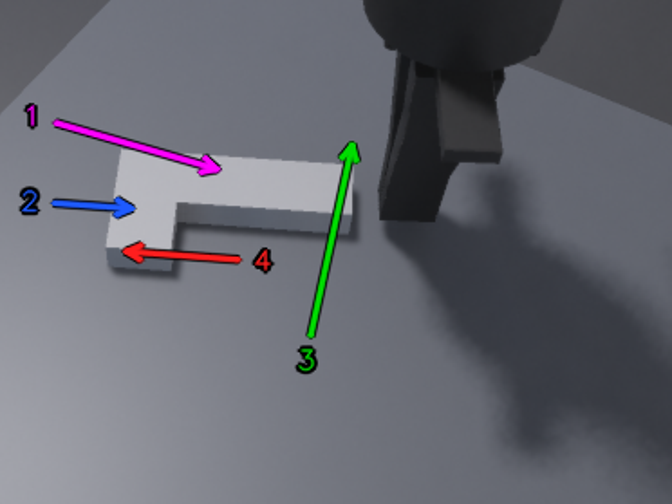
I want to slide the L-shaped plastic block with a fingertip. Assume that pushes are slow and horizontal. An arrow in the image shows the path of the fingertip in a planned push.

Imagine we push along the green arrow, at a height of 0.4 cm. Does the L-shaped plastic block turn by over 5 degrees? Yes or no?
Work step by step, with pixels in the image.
The push goes from (310, 335) to (352, 145).
In the image, it goes mostly up.
The center of mass is at (215, 199).
The push's line passes right of the center of mass.
Pushing up, right of the center of mass, turns it counterclockwise.
Answer: Yes
